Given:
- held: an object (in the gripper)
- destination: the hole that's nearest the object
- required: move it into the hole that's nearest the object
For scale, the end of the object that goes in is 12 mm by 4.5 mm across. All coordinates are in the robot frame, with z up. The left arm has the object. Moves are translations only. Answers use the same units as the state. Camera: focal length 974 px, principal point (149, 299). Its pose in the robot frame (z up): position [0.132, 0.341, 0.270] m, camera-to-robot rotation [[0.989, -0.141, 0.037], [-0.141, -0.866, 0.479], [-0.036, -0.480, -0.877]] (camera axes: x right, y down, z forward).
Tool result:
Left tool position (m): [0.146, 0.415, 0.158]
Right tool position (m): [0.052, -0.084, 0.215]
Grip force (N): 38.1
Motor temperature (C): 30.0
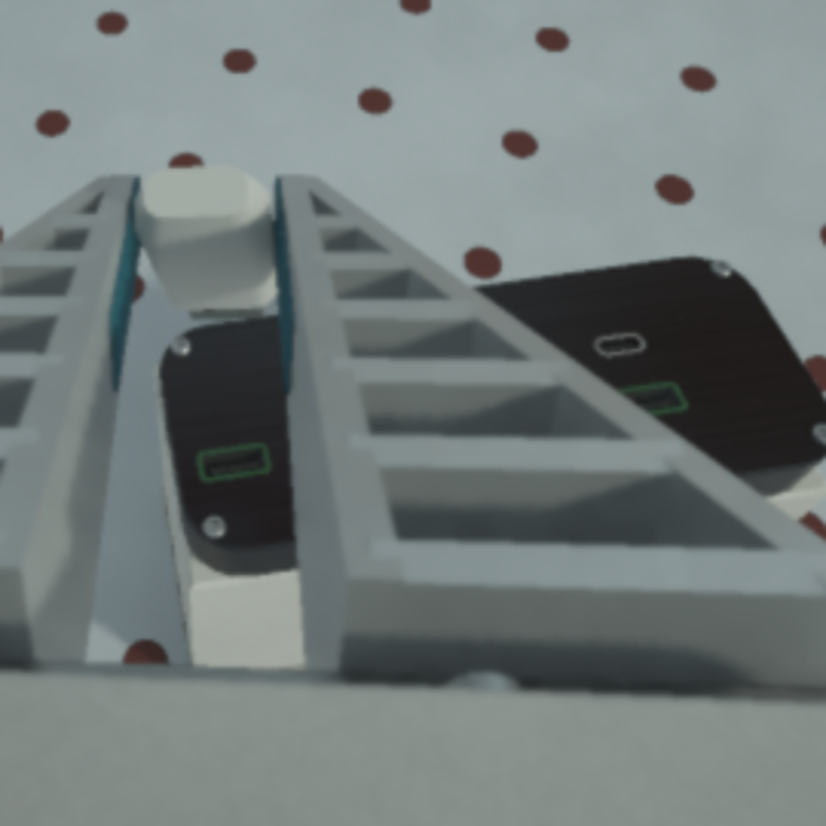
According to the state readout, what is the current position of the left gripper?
[0.146, 0.415, 0.158]
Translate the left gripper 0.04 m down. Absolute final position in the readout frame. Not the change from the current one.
[0.146, 0.415, 0.118]
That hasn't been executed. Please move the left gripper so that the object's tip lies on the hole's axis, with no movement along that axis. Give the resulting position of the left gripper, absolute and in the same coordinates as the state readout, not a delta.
[0.147, 0.409, 0.159]
